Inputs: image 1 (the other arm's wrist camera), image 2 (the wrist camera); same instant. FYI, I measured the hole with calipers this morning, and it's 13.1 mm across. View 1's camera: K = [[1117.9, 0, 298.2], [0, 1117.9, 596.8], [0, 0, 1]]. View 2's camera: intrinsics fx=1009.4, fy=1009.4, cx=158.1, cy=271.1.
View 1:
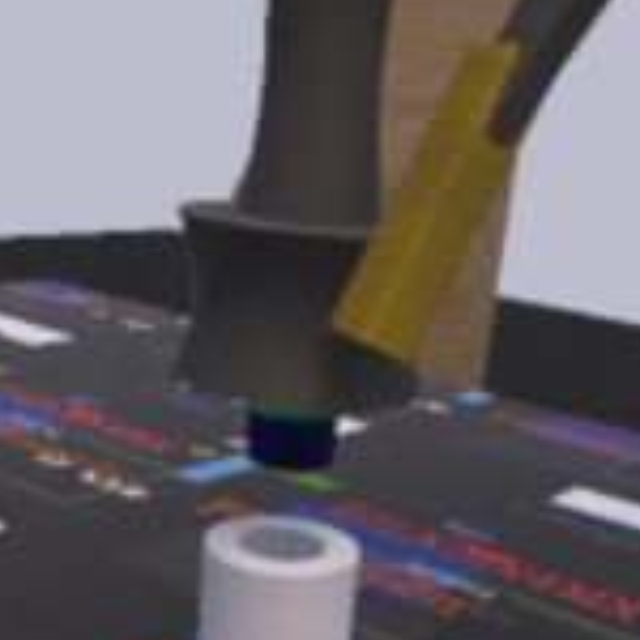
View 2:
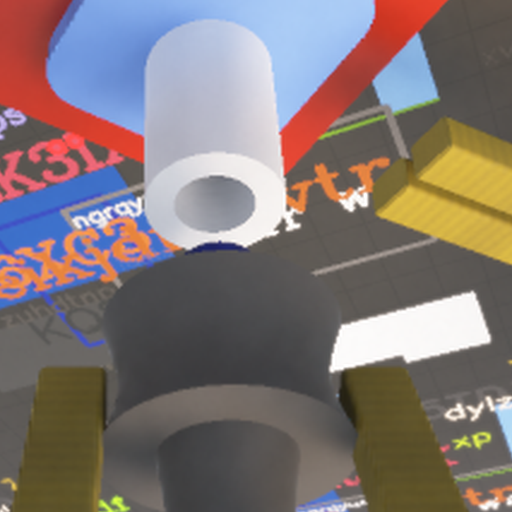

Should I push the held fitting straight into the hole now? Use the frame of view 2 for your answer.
Yes. It's lined up and straight, so push it straight in.
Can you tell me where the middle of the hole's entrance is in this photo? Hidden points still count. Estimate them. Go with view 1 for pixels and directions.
(282, 544)
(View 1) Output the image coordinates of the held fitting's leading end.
(289, 458)
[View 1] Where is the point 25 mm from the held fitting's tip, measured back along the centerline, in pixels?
(305, 276)
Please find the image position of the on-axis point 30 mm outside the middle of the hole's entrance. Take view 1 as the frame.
(299, 338)
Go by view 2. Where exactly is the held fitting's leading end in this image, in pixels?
(218, 267)
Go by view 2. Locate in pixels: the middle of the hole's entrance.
(214, 205)
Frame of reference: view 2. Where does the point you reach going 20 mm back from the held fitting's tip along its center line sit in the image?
(223, 378)
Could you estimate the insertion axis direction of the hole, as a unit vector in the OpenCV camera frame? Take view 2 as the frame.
[0.00, -0.76, 0.64]
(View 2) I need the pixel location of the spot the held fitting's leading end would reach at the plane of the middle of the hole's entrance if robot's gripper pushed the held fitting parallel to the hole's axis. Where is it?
(214, 205)
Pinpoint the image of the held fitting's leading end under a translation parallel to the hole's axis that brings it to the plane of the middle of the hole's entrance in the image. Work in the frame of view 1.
(282, 544)
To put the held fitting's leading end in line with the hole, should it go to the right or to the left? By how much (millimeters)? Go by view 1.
0.0 mm
